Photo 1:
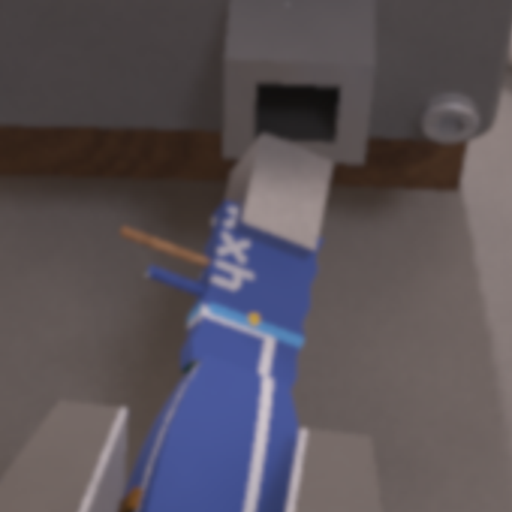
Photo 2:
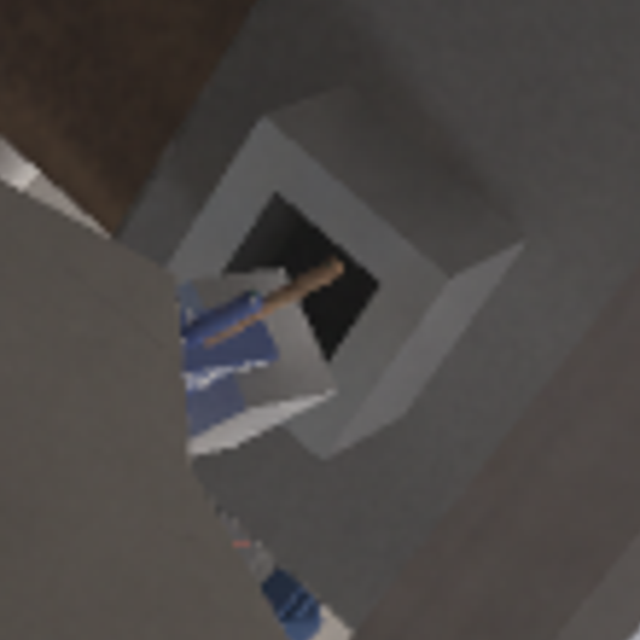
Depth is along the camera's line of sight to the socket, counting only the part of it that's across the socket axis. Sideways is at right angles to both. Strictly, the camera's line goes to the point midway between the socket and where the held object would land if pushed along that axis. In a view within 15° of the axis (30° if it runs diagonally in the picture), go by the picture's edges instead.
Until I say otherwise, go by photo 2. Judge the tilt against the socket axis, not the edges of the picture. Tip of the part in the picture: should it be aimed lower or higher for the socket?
higher

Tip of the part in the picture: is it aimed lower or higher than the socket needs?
lower

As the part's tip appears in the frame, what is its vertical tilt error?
Tip tilted down

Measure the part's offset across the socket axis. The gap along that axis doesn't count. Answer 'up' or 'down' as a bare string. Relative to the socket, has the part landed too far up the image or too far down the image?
down

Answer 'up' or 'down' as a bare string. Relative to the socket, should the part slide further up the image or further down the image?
up

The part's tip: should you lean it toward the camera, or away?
toward

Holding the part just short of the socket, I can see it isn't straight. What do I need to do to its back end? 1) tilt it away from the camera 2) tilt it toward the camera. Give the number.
1

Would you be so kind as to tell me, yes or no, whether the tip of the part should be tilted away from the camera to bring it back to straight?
No

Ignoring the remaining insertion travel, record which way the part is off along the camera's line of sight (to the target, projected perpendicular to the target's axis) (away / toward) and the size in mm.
Toward, 2.7 mm

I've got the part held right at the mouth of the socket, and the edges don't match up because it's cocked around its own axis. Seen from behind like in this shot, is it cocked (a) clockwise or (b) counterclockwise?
a
